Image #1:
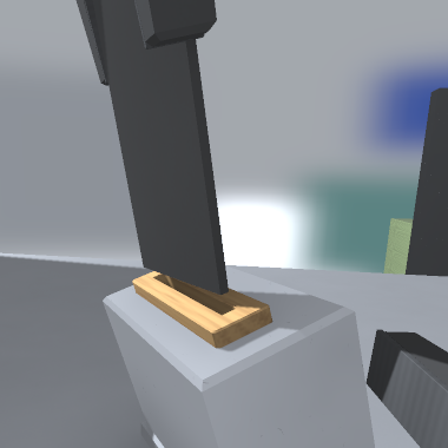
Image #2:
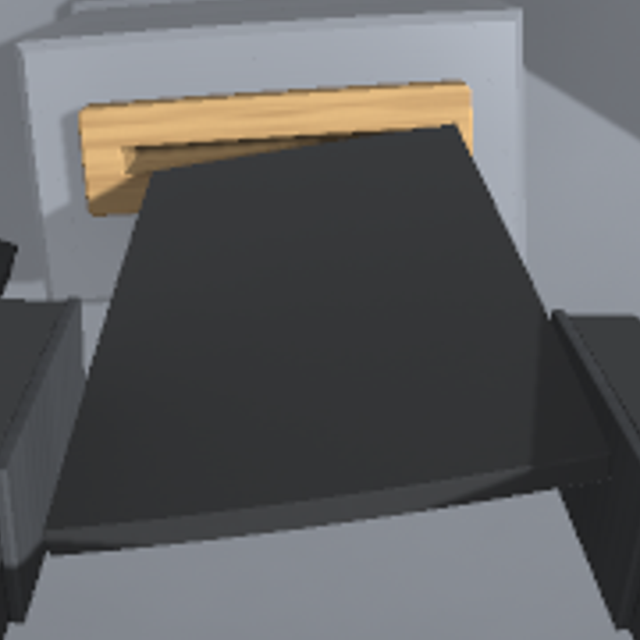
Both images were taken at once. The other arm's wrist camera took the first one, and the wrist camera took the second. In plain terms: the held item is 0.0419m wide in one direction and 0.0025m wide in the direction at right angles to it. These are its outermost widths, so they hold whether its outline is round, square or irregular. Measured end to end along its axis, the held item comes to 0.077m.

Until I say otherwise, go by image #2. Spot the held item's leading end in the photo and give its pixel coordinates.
(304, 154)
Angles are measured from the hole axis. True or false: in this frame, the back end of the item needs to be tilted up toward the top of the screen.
True
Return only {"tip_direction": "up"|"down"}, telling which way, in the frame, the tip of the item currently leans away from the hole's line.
{"tip_direction": "up"}
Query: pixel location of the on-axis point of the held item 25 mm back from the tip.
(308, 227)
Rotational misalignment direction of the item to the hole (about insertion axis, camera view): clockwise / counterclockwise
counterclockwise
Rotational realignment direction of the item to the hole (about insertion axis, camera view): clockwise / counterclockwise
clockwise
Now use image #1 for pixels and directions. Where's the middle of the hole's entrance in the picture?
(188, 290)
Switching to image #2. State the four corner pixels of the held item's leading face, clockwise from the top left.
(152, 170), (455, 122), (457, 140), (156, 187)
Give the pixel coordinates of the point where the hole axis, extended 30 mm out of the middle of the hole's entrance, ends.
(275, 209)
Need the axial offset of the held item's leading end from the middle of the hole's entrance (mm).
3
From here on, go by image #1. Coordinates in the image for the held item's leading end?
(180, 278)
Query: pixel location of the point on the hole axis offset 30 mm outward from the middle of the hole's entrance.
(158, 184)
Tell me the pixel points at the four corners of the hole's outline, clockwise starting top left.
(153, 277), (164, 272), (236, 308), (222, 314)
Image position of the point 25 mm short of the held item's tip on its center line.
(165, 189)
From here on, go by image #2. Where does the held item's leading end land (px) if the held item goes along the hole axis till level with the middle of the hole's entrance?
(304, 150)
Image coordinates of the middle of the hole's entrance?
(276, 151)
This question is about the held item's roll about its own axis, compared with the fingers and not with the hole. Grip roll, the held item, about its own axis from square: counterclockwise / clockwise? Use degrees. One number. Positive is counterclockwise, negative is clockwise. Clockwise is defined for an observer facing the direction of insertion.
11
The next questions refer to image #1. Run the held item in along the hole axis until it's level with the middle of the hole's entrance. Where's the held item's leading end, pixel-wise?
(182, 287)
